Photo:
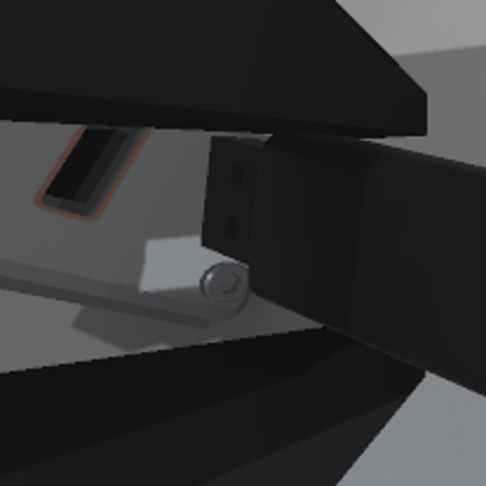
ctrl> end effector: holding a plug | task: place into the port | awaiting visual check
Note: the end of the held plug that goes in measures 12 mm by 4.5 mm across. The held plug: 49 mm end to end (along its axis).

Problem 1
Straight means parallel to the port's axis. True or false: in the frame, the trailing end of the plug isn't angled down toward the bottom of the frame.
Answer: False
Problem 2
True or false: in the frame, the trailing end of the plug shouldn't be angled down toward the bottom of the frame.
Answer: True
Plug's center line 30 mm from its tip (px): (417, 252)
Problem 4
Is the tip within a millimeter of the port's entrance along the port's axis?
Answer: No
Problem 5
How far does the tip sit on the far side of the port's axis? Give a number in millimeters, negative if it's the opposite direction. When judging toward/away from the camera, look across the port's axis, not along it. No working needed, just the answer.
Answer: 3
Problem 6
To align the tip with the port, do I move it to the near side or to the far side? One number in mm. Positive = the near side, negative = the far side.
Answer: 3
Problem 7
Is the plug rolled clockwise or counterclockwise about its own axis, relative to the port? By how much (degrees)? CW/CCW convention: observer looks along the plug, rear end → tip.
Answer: Counterclockwise, 24°
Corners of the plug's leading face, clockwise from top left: (209, 134), (256, 137), (244, 242), (198, 246)
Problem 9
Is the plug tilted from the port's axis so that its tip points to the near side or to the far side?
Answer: Near side
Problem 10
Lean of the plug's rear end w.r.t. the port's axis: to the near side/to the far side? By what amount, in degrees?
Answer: Far side, 3°
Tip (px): (228, 190)
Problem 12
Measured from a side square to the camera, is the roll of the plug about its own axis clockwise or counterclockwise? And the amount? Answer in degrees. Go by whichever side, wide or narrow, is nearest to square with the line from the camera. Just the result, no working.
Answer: Counterclockwise, 21°
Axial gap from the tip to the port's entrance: 25 mm
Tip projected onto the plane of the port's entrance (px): (127, 176)
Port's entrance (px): (95, 163)
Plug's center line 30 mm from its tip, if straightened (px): (407, 216)
